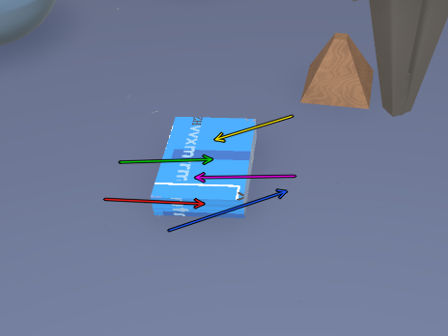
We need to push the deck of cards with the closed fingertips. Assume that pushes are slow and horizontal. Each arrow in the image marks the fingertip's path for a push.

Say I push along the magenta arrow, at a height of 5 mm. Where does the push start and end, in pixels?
From (294, 176) to (196, 177)

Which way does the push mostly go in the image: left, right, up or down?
left

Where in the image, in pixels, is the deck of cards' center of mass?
(207, 164)

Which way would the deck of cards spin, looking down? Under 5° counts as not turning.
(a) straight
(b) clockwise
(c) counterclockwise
b
